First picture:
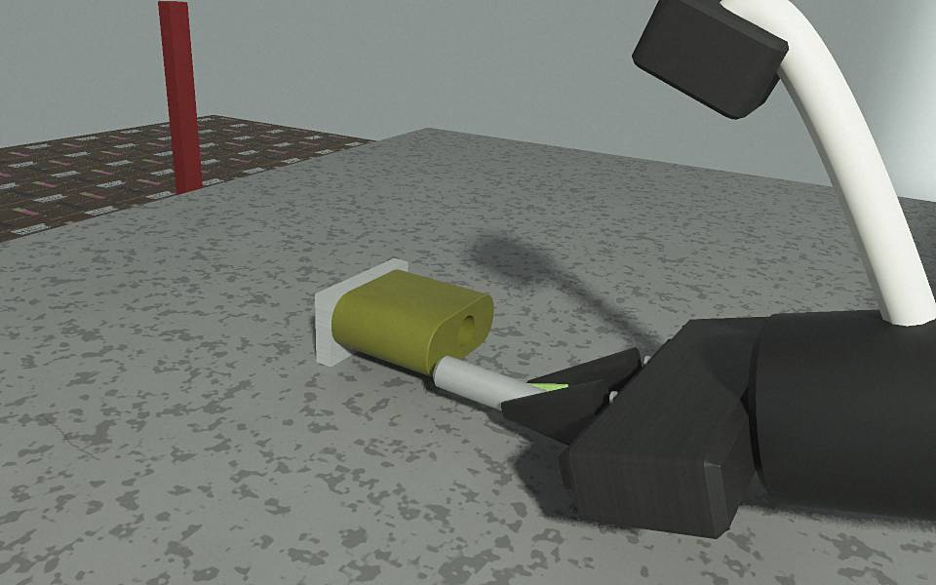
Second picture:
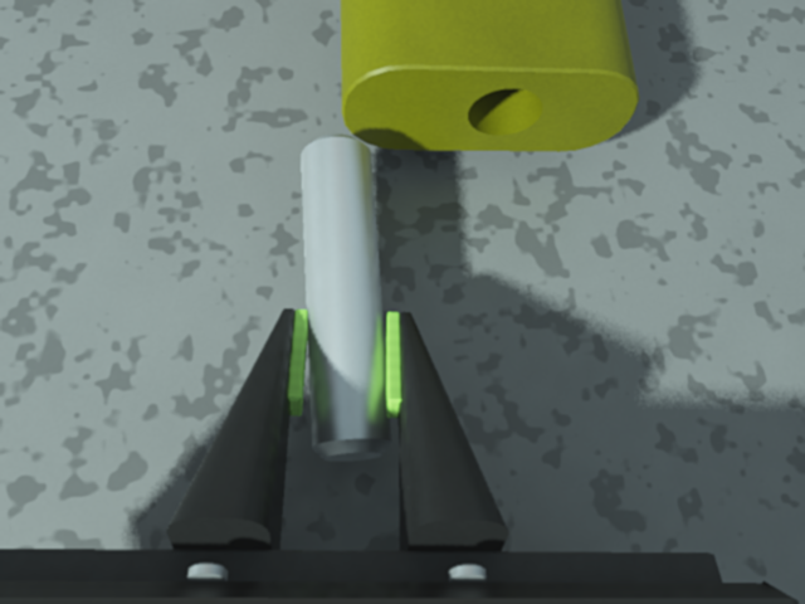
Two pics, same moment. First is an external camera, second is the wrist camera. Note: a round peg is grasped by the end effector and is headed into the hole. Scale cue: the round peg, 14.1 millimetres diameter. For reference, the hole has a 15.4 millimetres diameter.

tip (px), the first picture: (438, 369)
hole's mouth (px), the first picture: (466, 331)
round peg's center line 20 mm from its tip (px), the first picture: (480, 384)
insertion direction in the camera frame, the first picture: [-0.86, -0.24, 0.45]
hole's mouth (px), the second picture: (505, 112)
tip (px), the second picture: (335, 147)
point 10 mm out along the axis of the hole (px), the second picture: (509, 154)
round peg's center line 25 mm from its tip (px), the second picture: (342, 262)
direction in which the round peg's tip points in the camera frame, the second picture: [-0.08, -0.95, 0.32]
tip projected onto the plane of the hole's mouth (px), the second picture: (335, 119)
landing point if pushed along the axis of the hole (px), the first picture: (425, 365)

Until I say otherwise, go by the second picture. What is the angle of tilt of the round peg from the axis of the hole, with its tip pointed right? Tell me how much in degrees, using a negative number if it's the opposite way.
-2

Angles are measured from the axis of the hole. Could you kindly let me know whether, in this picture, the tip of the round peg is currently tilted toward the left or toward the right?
The tip is tilted toward the left.

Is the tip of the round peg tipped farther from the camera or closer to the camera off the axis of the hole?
closer

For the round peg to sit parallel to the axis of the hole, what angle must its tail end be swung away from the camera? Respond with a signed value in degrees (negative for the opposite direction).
-3

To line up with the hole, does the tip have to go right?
yes

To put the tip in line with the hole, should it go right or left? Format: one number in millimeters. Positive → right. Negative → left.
34.8

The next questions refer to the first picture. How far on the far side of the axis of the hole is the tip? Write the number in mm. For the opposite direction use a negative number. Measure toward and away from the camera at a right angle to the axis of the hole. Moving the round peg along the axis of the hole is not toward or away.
-28.4

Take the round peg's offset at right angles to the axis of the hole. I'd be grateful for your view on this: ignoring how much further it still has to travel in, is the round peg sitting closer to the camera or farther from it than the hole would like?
closer
